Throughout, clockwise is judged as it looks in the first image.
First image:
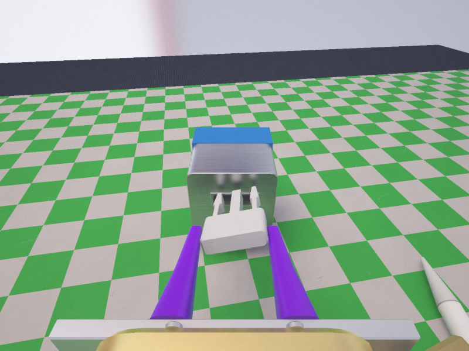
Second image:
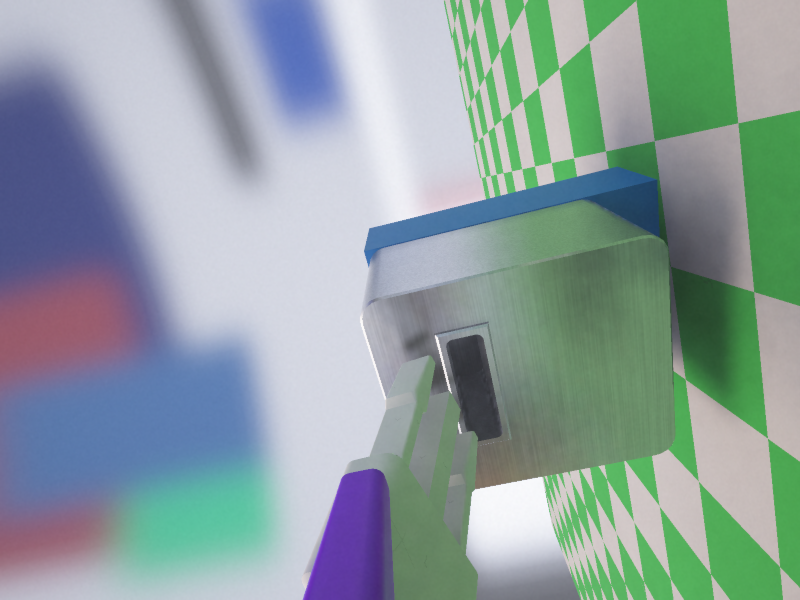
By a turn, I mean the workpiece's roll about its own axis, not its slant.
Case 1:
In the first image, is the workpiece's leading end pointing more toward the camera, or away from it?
away
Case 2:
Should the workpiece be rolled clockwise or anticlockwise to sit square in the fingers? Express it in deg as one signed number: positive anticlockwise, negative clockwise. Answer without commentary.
-13.1
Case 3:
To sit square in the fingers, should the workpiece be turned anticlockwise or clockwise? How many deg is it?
clockwise, 13.1 deg
